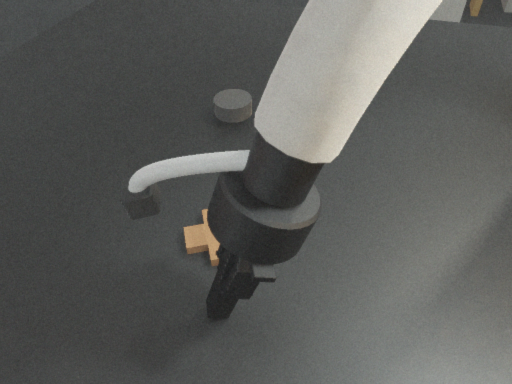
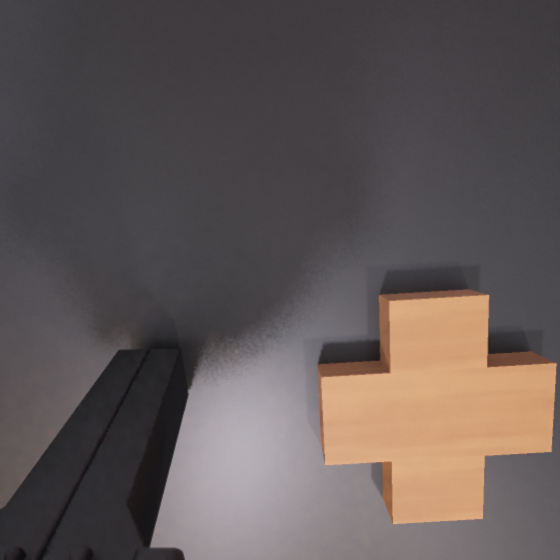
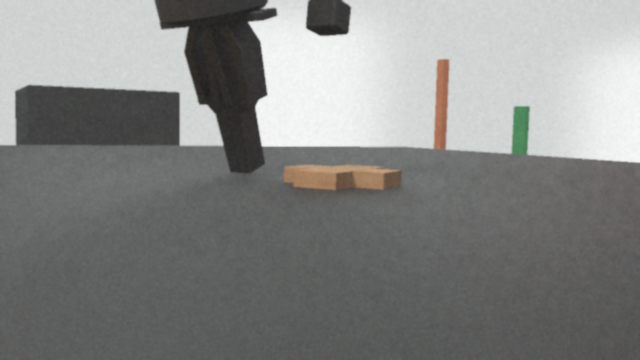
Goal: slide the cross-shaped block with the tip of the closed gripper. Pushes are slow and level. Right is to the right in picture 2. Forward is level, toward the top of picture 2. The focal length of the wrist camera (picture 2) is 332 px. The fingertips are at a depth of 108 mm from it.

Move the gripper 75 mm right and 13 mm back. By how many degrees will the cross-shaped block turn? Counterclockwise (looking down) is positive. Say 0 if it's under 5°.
0

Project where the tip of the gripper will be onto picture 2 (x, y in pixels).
(384, 409)
